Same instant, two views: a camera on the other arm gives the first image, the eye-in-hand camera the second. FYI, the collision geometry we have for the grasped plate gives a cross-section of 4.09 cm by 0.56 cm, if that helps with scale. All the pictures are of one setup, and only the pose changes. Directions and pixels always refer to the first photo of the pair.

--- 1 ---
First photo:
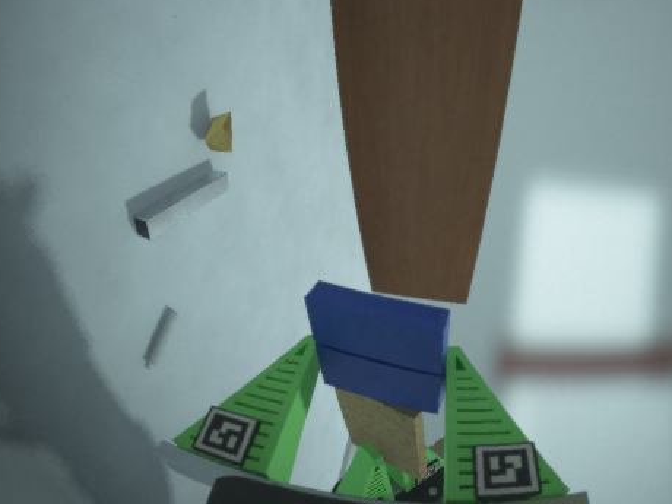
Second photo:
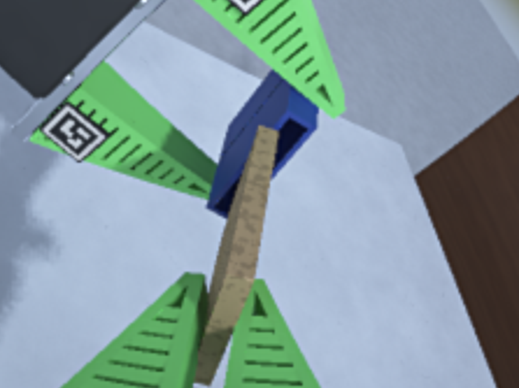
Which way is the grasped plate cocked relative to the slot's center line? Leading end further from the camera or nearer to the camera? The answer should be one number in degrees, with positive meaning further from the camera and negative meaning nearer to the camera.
3

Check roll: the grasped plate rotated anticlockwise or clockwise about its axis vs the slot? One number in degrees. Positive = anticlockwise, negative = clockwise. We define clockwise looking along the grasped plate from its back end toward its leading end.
17

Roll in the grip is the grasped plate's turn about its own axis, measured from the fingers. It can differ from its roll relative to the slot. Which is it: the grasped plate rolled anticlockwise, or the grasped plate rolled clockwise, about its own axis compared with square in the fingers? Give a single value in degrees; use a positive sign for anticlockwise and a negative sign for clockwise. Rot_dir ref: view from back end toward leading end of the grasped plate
-16

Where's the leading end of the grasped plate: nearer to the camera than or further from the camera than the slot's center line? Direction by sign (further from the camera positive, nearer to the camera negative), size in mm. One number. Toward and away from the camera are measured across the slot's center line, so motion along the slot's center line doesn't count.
1.5
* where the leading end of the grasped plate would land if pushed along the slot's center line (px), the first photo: (372, 388)

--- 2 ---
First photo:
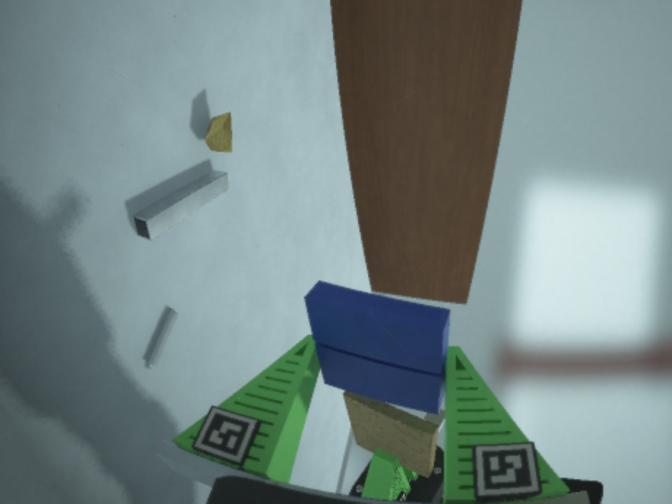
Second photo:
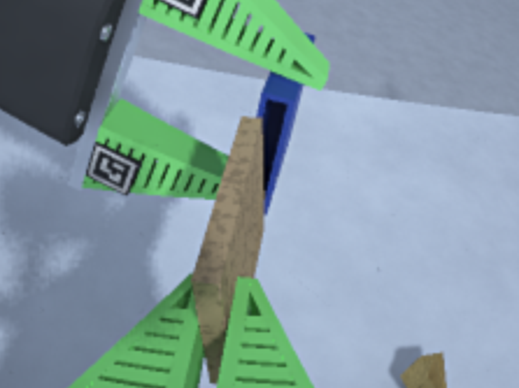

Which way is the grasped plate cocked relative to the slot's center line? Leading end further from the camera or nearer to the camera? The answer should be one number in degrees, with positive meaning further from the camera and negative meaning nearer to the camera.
-4

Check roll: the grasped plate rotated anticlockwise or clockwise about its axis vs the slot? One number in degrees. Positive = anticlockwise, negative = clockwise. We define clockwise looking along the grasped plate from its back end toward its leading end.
11

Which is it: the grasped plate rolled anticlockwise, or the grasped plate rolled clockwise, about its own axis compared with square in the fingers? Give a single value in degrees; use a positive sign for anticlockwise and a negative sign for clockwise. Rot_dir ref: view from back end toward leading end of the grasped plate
0

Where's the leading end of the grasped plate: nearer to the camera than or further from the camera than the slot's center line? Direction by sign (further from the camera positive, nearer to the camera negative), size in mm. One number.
-1.7
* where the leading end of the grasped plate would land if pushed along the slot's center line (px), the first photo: (387, 394)

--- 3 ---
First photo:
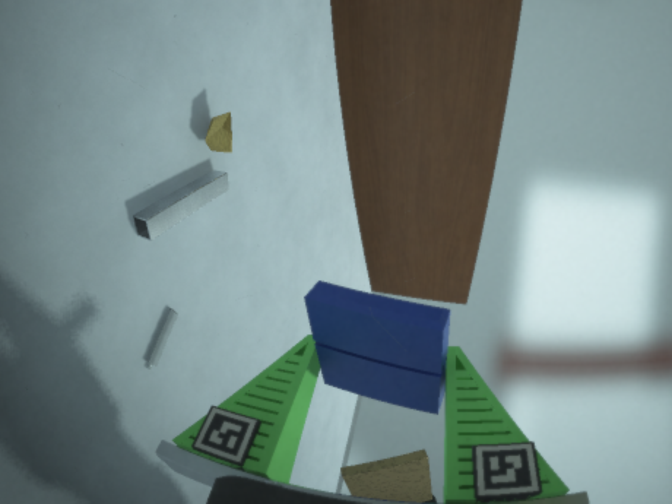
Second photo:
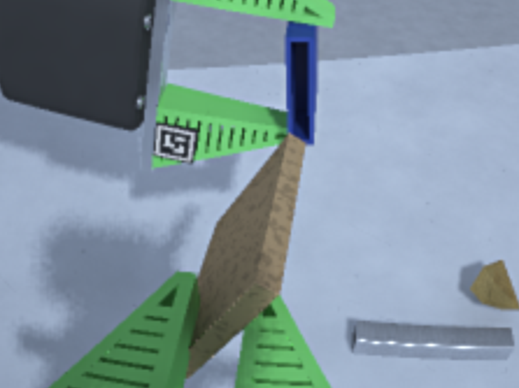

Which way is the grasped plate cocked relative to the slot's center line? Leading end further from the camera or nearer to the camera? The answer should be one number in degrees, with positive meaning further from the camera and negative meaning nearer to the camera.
4

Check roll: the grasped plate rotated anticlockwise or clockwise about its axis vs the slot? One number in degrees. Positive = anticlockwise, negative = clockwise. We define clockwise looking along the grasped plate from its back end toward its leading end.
-34

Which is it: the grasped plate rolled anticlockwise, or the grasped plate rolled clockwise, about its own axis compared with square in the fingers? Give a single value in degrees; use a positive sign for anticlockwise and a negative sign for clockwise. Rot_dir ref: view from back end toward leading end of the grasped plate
-32

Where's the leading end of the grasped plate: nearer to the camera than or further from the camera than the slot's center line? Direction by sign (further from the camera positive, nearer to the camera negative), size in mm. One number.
-8.1
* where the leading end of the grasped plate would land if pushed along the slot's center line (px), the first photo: (374, 408)

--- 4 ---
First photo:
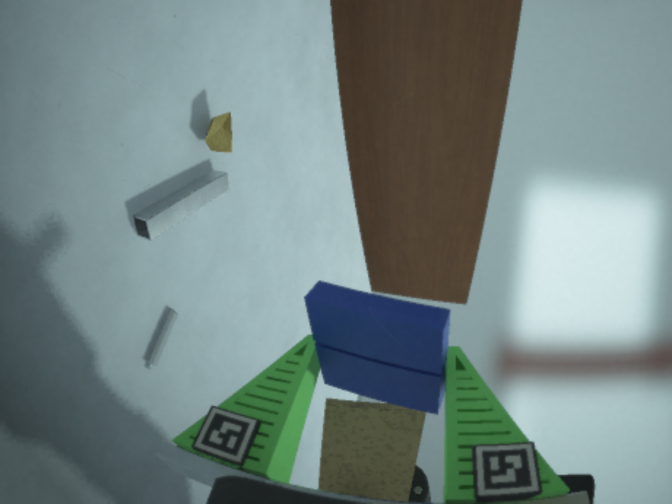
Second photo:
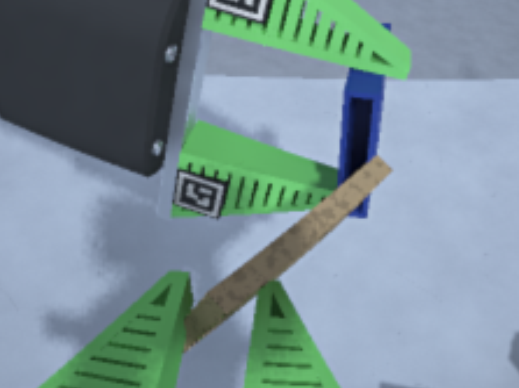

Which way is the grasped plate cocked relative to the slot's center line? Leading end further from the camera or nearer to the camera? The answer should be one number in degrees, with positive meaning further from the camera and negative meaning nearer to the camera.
26

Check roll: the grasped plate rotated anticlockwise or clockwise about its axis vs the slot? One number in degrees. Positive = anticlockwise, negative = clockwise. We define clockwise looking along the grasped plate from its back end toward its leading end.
-28

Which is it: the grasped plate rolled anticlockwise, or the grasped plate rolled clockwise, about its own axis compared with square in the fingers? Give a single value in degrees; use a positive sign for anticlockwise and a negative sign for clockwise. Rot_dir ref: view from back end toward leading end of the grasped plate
-27

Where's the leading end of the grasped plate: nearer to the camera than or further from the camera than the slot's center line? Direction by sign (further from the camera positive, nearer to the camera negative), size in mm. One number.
1.8
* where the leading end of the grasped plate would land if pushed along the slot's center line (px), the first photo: (374, 388)

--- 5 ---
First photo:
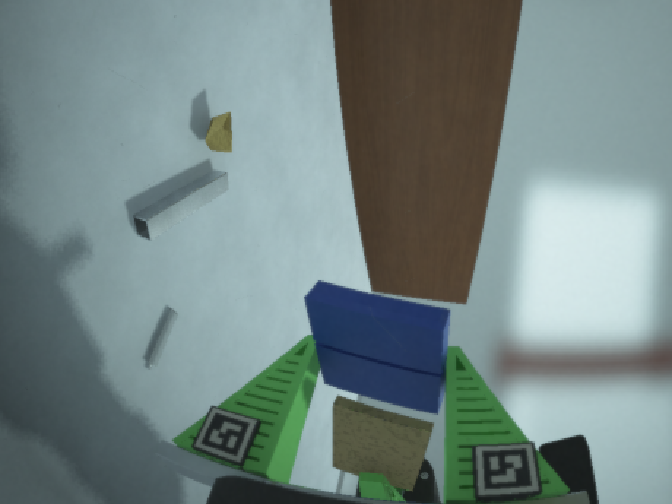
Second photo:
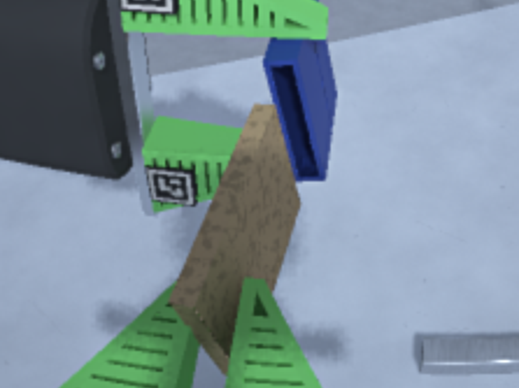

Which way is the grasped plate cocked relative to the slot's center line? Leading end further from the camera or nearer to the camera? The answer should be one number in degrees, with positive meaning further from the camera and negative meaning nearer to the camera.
5

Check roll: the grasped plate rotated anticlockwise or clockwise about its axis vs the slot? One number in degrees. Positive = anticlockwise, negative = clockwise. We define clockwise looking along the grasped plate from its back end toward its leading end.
-3

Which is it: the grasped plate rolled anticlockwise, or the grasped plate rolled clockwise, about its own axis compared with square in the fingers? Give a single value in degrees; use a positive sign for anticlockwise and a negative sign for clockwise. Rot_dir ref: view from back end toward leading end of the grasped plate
10

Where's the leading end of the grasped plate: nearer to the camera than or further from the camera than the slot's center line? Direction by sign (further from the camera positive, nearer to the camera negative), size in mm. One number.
-2.5
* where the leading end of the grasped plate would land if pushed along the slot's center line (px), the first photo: (380, 396)
